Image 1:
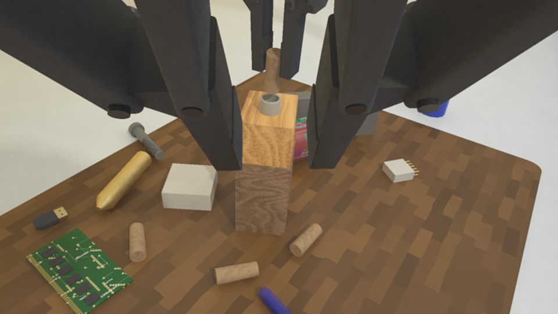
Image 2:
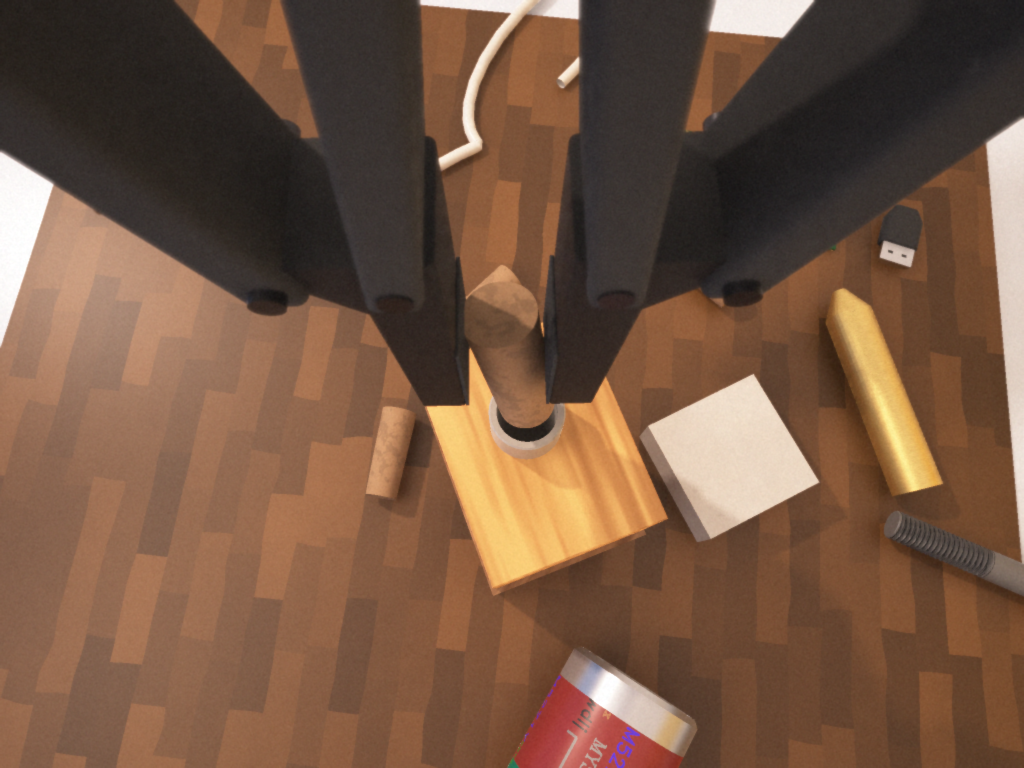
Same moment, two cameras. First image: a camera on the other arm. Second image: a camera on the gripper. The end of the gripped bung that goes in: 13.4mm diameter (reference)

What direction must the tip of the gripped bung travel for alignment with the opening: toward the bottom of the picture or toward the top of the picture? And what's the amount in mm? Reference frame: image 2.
0 mm
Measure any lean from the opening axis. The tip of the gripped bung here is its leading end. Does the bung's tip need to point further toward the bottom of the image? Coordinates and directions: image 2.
No
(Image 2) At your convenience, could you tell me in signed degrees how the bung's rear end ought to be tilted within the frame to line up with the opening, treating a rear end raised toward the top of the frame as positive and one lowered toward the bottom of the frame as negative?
-12°
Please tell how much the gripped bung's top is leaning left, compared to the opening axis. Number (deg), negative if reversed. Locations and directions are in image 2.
9
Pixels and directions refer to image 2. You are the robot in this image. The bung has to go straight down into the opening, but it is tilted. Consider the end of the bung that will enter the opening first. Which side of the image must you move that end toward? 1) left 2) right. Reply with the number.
1
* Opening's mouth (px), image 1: (270, 98)
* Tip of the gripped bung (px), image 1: (271, 89)
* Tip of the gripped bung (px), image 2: (526, 402)
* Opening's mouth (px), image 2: (527, 411)
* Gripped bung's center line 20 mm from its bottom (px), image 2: (512, 358)
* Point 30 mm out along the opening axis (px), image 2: (530, 374)
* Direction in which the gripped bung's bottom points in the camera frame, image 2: [0.15, 0.46, 0.87]
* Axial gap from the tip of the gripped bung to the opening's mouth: 8 mm
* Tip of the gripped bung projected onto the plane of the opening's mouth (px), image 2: (526, 411)
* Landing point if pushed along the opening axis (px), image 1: (270, 98)
